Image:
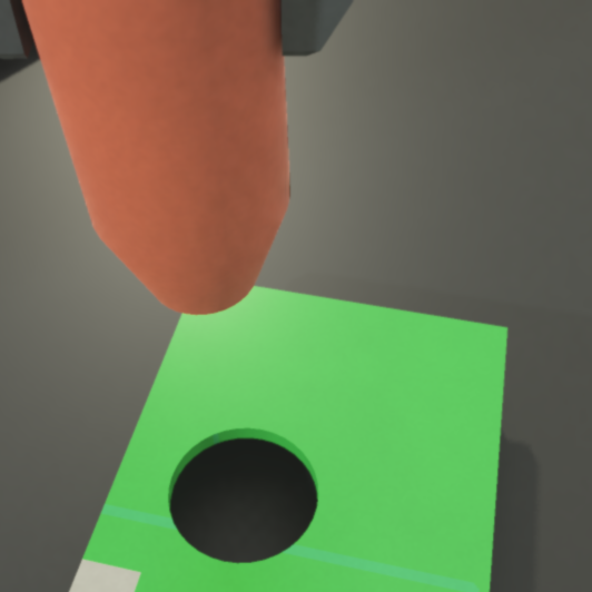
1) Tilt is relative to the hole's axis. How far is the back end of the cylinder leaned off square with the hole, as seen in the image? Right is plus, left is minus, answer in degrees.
-2°
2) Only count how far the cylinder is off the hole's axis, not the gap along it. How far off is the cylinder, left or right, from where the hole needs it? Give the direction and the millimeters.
2.5 mm left
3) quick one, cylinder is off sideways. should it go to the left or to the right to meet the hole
to the right
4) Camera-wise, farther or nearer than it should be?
Farther
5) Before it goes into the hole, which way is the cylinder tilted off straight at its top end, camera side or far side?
Camera side
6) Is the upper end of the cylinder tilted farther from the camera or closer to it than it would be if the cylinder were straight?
closer
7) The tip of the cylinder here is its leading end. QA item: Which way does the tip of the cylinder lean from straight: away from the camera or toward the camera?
The tip leans 3° away from the camera.
